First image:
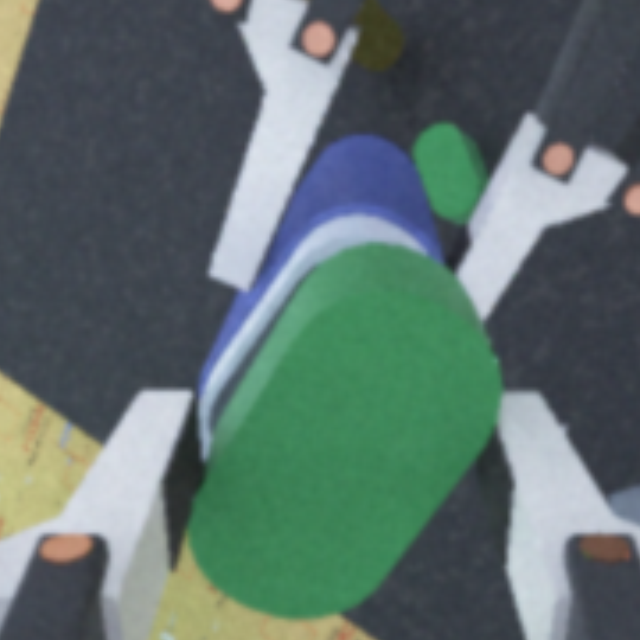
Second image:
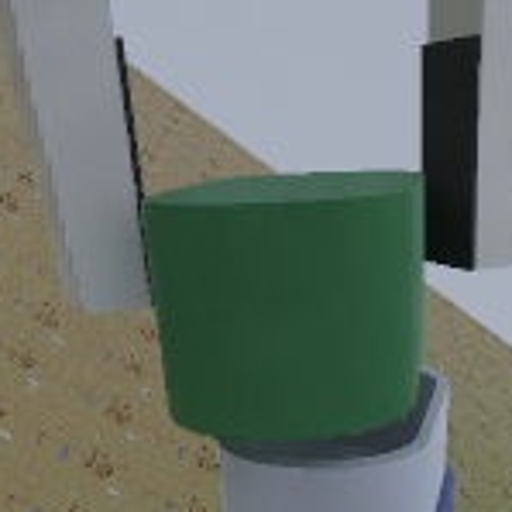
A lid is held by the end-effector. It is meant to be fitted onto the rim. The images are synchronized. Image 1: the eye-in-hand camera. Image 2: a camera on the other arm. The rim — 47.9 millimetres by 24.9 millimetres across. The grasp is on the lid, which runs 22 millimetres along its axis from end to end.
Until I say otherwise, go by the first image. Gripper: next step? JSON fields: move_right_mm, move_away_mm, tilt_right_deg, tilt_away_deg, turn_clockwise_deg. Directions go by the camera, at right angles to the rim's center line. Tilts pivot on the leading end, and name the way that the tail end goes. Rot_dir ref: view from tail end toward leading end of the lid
{"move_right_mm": -4.1, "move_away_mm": -1.6, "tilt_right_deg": -1, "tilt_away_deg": -1, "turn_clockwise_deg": 4}

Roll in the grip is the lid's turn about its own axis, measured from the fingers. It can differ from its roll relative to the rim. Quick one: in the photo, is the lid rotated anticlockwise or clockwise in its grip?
It's rotated clockwise in its grip.

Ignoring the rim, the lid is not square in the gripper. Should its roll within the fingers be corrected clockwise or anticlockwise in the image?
Anticlockwise
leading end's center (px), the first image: [340, 398]
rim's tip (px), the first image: [315, 378]
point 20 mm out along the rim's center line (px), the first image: [307, 434]
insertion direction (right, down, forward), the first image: [0.02, -0.43, 0.90]
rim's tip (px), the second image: [344, 404]
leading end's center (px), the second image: [309, 377]
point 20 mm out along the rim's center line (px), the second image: [342, 238]
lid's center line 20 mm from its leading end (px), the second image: [299, 207]
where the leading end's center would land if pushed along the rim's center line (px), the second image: [310, 403]
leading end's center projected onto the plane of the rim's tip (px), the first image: [340, 390]

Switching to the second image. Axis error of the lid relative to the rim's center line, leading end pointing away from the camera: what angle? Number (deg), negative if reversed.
0
